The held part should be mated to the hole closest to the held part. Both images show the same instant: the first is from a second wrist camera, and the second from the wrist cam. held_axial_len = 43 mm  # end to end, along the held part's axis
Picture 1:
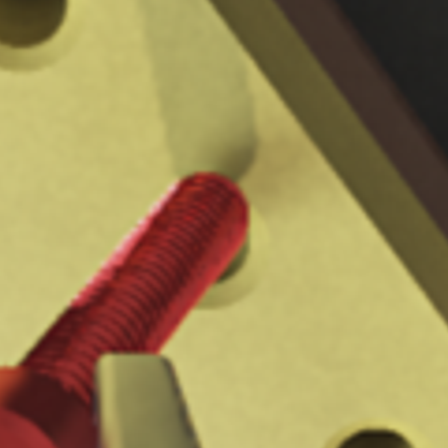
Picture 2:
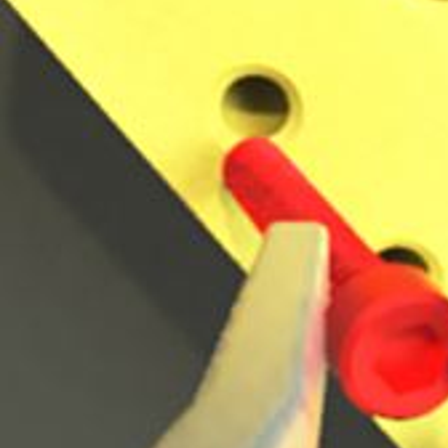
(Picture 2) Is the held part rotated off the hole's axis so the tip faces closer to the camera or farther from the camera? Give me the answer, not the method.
Farther
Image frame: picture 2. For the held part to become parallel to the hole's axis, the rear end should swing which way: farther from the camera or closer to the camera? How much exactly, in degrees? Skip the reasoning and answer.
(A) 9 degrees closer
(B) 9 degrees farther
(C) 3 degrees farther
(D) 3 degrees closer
C
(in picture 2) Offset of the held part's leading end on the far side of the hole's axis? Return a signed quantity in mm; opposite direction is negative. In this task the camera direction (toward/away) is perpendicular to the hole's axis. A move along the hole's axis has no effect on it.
3.9
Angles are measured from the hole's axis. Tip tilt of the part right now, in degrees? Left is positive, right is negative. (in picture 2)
+16°
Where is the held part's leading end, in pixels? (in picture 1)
(209, 212)
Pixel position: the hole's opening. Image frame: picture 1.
(205, 249)
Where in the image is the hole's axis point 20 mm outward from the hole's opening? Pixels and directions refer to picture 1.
(209, 365)
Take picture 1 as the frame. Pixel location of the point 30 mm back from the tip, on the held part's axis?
(62, 392)
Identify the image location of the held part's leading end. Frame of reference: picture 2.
(253, 167)
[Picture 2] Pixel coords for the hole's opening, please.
(254, 111)
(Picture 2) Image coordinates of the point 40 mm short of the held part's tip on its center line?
(398, 343)
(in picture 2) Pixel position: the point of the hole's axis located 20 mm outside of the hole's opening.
(244, 187)
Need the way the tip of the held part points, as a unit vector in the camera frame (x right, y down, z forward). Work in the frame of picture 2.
[-0.33, -0.31, 0.89]
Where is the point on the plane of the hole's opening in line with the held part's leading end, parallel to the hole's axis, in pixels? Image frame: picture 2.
(254, 154)
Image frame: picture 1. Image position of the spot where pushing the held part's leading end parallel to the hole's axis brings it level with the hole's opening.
(208, 194)
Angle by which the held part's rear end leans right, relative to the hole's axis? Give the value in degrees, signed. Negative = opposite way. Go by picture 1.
-16
